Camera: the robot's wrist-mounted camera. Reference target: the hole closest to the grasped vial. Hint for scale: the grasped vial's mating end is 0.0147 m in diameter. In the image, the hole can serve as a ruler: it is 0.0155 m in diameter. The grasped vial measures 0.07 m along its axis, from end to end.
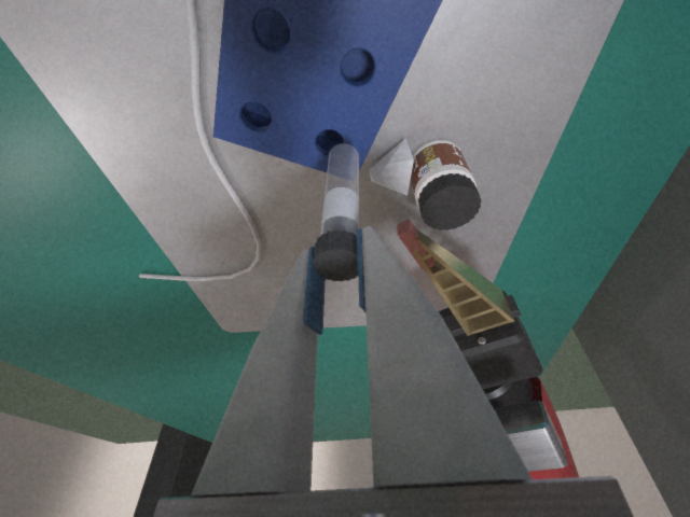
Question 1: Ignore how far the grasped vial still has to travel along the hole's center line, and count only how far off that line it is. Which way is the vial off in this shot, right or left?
It's off to the right.

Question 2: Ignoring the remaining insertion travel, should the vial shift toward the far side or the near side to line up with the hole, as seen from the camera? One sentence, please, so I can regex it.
It should shift toward the far side.

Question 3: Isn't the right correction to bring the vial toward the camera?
No

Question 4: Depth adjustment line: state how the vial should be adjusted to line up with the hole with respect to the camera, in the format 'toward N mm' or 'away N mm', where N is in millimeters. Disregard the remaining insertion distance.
away 5 mm

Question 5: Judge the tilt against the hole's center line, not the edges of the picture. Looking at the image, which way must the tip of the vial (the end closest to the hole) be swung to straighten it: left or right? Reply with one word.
left

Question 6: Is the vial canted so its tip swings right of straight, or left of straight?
Right
